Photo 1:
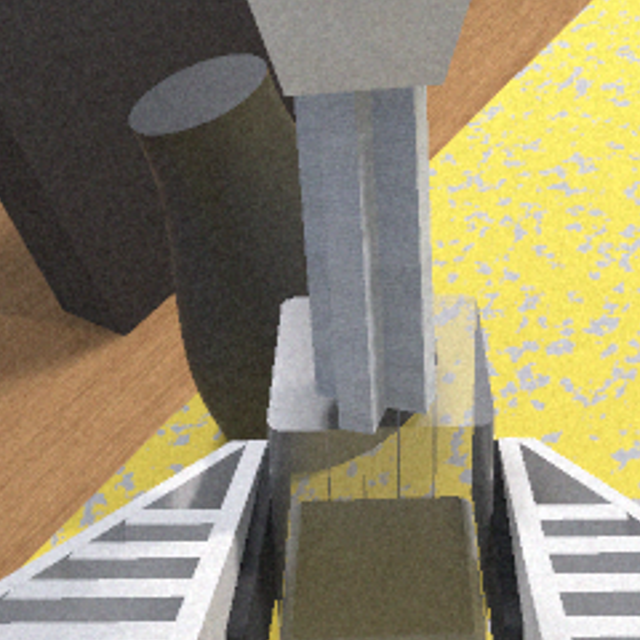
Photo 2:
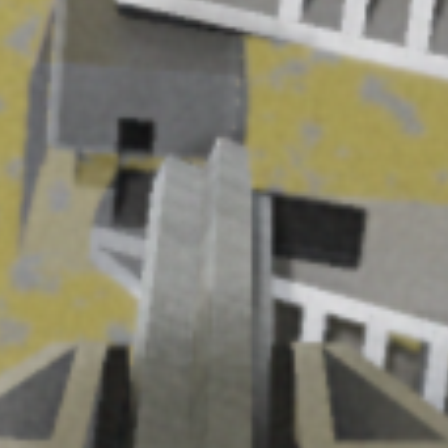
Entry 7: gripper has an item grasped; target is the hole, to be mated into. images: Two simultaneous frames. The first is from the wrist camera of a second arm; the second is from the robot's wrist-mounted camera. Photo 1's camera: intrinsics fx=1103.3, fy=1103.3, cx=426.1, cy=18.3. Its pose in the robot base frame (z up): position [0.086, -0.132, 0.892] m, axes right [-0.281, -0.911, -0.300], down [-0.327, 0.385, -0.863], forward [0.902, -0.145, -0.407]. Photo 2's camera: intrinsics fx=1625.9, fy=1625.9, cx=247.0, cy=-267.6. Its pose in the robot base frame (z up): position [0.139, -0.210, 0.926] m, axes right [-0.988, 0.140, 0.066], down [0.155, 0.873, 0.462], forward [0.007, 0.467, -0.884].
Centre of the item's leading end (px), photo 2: (211, 190)
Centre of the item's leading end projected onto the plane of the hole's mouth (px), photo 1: (376, 407)
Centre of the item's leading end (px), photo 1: (376, 393)
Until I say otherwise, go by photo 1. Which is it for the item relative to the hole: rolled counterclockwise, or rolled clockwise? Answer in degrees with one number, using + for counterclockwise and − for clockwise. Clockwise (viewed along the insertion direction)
-20
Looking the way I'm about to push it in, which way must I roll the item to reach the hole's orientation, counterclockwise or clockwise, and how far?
Counterclockwise, 20°.
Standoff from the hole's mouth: 1.1 mm
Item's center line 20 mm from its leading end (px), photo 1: (361, 127)
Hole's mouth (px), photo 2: (133, 173)
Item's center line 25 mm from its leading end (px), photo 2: (201, 404)
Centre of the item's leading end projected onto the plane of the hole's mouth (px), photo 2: (211, 183)
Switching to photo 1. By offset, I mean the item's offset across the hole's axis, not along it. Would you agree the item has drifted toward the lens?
Yes
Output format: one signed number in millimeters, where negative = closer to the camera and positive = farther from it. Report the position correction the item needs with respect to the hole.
5.6
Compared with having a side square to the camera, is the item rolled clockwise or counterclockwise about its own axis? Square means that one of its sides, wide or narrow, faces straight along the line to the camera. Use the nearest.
Clockwise
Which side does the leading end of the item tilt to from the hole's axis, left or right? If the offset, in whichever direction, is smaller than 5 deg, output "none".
none
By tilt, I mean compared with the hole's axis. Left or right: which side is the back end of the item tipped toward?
Left
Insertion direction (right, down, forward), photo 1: [-0.01, 0.94, 0.34]
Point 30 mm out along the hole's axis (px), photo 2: (103, 418)
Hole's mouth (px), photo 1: (380, 356)
